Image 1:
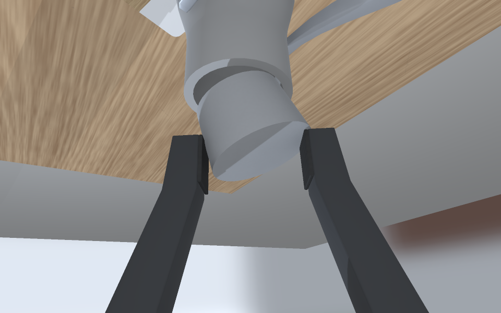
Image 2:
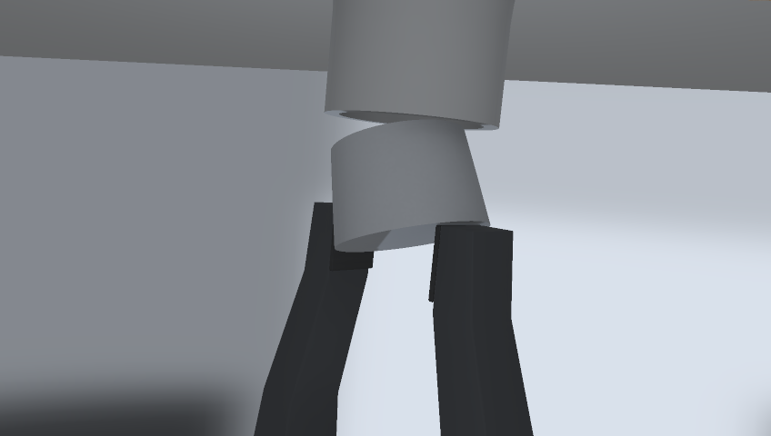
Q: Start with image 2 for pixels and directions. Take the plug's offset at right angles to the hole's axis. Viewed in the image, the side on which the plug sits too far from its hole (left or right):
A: Left

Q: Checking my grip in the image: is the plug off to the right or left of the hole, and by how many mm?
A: Left, 2.6 mm

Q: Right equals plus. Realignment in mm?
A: 2.6 mm

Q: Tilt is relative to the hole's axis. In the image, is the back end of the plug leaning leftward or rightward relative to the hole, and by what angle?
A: Rightward, 14°

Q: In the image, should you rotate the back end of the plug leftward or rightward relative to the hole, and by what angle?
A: Leftward, 14°

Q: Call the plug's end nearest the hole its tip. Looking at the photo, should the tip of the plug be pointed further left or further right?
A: It should be pointed further right.

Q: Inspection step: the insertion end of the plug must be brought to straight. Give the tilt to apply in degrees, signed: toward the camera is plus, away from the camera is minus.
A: 15°

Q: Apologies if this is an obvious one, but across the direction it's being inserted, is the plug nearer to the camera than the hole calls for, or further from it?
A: nearer
